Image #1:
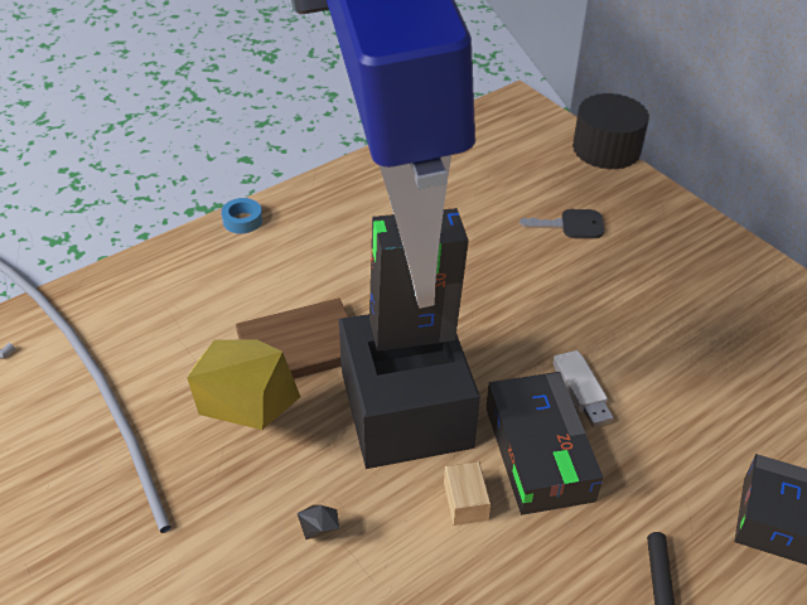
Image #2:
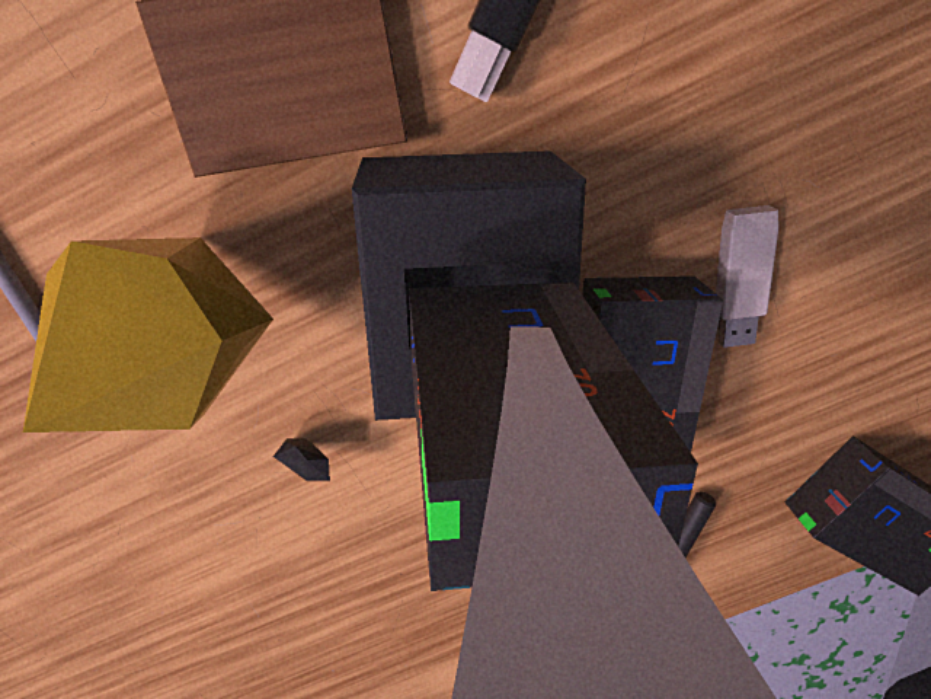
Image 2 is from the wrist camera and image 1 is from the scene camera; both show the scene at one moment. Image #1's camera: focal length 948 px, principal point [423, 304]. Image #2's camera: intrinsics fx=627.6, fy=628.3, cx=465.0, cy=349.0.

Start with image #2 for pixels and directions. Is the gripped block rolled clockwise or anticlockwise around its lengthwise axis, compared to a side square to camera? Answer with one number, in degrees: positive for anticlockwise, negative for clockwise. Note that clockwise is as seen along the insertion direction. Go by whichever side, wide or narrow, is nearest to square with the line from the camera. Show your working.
Across its tip, its midline runs from [410, 329] to [569, 322]
Square to the camera, that would run from [415, 351] to [567, 299]
So it's rolled about 18° clockwise
Answer: -18

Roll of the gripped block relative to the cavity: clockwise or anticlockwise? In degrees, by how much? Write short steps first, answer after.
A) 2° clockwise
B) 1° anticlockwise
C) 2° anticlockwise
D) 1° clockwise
Across its tip, its midline runs from [410, 329] to [569, 322]
Matched to the cavity, that would run from [410, 331] to [569, 320]
So it's rolled about 2° clockwise
Answer: A

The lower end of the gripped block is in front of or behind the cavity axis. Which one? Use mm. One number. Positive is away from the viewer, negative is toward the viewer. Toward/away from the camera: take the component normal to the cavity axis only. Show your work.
Image #2: tip at [490, 326], cavity at [482, 306]
Image #1: tip at [411, 329], cavity at [411, 351]
Let g be the gap along the axis, d the offset away from image #2's camera, and s the offset to the right in image #2
s ≈ 0.6 mm
In image #2 it looks 5.3 mm out along the axis: 0.4 g + 0.92 d = 5.3
In image #1 it looks 11.1 mm out along the axis: 0.67 g - 0.65 d + 0.36 s = 11.1
Solving: g = 15.4 mm, d = -0.9 mm
Answer: -0.9

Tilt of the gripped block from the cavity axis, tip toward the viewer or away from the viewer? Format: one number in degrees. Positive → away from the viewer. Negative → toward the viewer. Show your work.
Tip at [490, 326]
20 mm back along its center line: [504, 366]
If it were straight, that would be at [501, 363]
The difference has a component of 3.7 px away from the viewer
At about 3.95 px/mm, that's 3.7 / 3.95 = 0.9 mm
Its back end leans asin(0.9 / 20) = 3° that way, so its tip points toward the viewer
Answer: -3

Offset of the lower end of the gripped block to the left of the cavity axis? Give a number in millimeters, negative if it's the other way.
-0.6

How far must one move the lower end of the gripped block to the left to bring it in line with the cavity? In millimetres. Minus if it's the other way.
+0.6
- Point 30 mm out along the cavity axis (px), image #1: [412, 311]
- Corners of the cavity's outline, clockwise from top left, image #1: [367, 341], [444, 329], [456, 361], [376, 375]
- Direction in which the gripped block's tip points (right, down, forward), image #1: [-0.06, 0.68, 0.73]
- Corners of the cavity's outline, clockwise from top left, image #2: [403, 268], [559, 261], [555, 341], [409, 349]
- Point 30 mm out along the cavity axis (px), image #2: [497, 356]
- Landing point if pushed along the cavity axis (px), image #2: [483, 302]
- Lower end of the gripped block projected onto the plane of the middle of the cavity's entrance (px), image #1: [411, 350]
